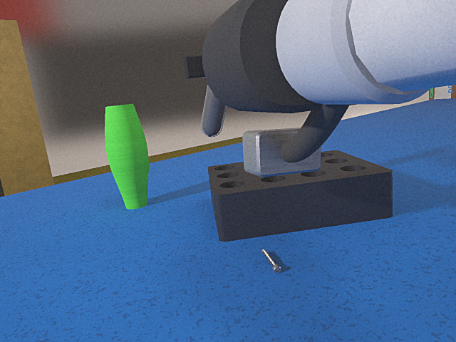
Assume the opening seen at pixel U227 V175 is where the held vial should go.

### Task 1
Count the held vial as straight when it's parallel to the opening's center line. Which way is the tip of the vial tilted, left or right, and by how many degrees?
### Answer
Left, 17 degrees
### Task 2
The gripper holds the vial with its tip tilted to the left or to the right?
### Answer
The tip is tilted to the left.
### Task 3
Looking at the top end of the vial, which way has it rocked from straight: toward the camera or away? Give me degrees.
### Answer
Toward the camera, 7°
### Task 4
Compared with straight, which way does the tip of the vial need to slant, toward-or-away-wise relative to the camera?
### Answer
Toward the camera
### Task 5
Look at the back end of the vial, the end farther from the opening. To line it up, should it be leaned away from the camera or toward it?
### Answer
Away
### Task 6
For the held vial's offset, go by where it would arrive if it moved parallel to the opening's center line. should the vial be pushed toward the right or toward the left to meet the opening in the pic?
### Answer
toward the right
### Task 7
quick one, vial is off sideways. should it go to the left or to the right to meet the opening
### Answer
to the right
